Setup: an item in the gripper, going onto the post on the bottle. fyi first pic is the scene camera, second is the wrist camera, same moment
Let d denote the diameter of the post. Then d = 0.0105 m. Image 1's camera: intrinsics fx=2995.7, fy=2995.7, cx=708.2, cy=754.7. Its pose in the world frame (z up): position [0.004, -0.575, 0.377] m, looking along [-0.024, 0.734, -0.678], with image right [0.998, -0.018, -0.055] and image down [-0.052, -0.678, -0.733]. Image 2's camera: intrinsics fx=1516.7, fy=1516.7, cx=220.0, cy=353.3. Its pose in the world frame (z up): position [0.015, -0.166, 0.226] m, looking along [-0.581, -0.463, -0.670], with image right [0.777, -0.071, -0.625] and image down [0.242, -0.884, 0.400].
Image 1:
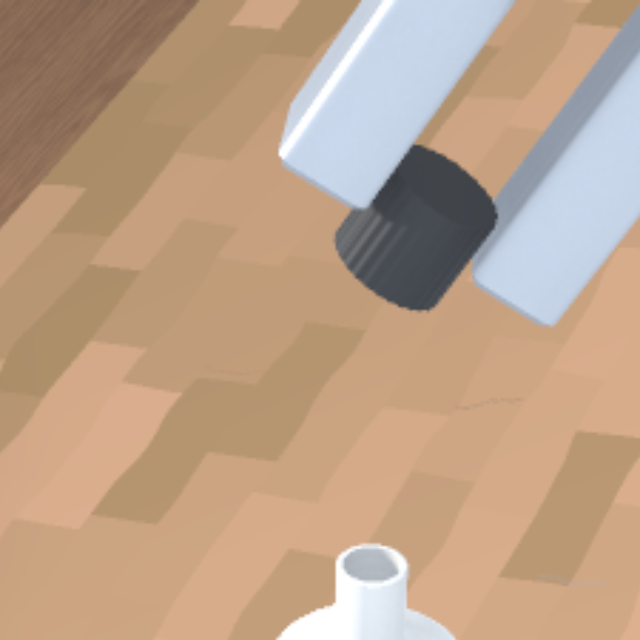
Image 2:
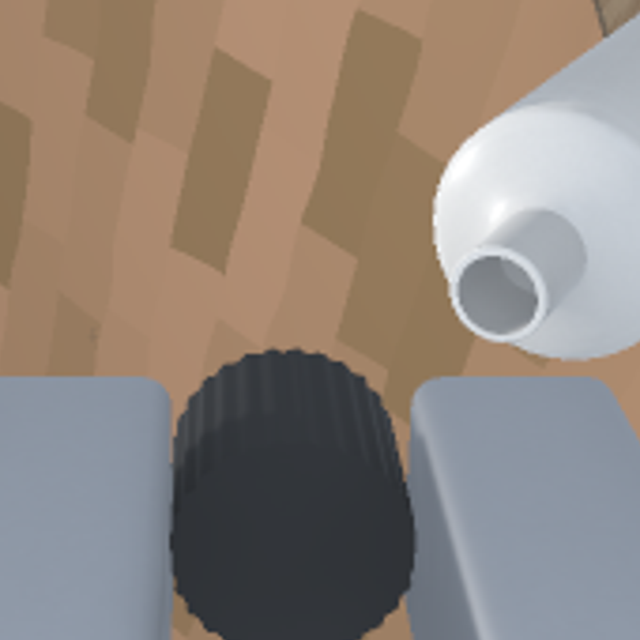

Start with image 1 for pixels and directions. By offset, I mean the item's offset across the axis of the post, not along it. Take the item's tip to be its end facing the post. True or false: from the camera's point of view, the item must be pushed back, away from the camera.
False
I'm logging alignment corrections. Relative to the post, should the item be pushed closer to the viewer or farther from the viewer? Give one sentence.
It should be pushed closer to the viewer.
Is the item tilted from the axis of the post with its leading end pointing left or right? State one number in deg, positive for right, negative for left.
-30
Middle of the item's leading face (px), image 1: (386, 268)
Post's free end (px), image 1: (371, 564)
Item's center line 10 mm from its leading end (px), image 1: (425, 215)
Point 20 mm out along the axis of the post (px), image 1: (375, 450)
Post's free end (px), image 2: (497, 295)
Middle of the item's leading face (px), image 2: (284, 449)
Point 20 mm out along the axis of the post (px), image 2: (418, 372)
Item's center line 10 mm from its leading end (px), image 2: (289, 515)
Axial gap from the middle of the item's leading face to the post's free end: 46.7 mm
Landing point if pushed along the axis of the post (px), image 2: (502, 248)
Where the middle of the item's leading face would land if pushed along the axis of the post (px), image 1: (377, 544)
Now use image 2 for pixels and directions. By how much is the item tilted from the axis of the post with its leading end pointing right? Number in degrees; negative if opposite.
-30
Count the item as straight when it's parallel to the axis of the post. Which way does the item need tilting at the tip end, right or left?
Right
